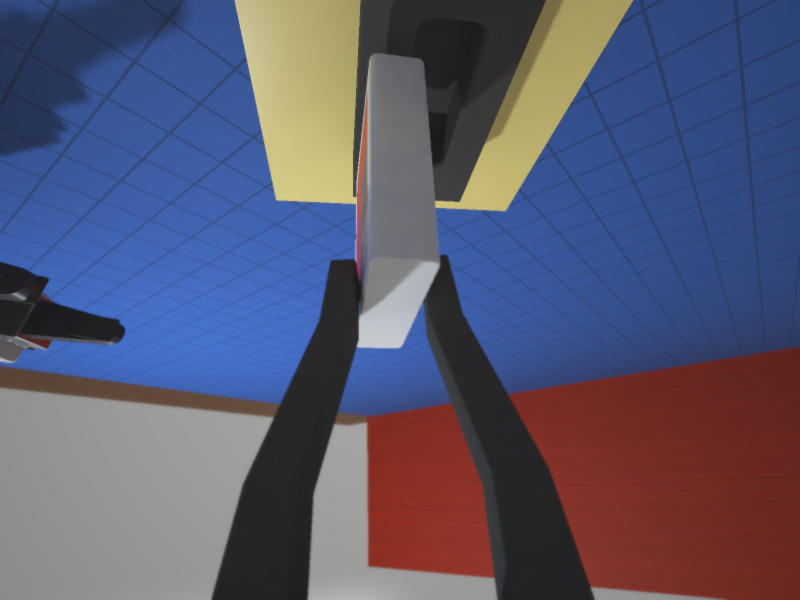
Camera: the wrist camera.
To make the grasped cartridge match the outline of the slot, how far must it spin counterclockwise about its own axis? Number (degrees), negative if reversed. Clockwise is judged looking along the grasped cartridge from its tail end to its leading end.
2

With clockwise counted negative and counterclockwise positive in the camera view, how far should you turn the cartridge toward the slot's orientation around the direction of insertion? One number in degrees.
+2°

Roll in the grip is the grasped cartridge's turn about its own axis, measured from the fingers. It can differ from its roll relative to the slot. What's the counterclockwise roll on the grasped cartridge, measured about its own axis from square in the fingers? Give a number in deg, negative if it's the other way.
-10

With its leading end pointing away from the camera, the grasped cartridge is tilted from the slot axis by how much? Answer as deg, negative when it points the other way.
3

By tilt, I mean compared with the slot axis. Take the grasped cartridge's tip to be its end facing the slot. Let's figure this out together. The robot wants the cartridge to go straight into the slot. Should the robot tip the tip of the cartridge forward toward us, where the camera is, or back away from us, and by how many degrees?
Forward toward us, 3 degrees.
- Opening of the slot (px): (433, 106)
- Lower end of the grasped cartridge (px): (385, 132)
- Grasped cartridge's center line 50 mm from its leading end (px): (388, 253)
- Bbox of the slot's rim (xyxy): [393, 18, 489, 167]
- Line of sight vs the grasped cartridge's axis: 43°
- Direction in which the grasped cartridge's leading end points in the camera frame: [-0.03, -0.90, 0.43]
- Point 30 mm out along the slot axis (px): (439, 174)
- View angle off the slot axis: 44°
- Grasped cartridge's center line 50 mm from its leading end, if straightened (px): (389, 257)
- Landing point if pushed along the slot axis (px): (384, 109)
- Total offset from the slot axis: 17.7 mm
